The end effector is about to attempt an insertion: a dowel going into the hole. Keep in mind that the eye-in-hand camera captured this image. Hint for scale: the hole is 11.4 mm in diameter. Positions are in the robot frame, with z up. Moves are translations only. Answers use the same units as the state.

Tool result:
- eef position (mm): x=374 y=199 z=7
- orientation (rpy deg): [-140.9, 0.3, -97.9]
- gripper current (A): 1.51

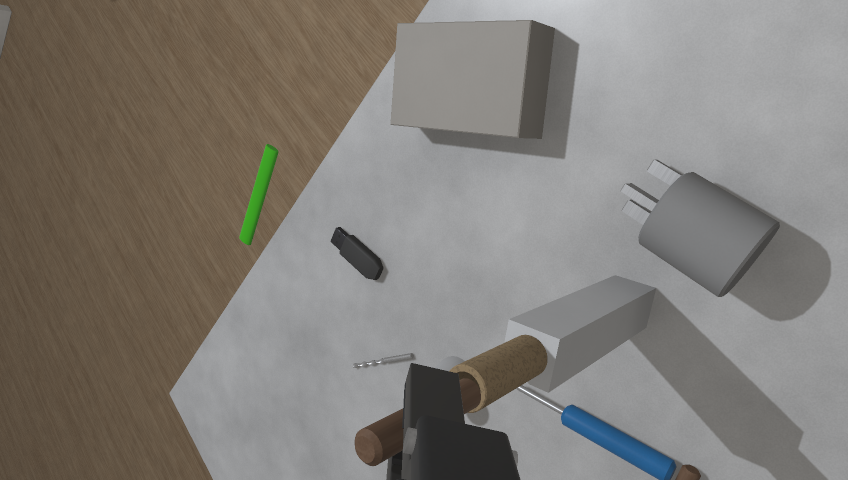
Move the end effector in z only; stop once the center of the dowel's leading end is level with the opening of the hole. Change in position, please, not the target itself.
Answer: x=0 y=0 z=-9
